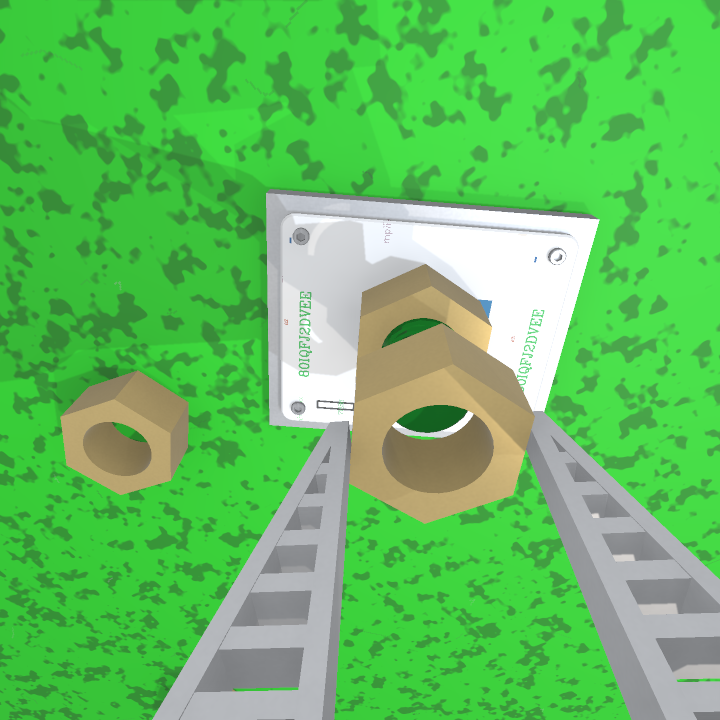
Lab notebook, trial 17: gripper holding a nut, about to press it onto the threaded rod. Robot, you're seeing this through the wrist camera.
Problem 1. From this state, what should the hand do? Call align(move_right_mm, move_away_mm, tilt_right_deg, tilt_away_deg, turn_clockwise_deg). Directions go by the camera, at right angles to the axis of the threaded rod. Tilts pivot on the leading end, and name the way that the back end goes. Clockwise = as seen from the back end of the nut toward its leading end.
align(-0.1, 0.1, 0, 0, 0)
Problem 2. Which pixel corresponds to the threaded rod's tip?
(428, 398)
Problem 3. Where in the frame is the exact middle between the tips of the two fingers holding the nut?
(435, 428)
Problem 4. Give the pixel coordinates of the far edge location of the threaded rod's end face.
(434, 431)
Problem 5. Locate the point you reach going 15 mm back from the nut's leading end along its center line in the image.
(436, 444)
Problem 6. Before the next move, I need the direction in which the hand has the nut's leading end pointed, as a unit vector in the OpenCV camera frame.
[0.02, -0.47, 0.88]
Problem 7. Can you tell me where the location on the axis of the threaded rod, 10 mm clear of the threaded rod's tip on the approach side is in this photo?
(433, 425)
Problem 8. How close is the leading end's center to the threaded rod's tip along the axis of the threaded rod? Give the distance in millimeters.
1.2 mm
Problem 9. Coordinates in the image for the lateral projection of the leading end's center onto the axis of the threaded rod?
(429, 401)
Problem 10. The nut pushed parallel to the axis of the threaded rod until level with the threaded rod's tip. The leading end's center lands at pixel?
(428, 397)
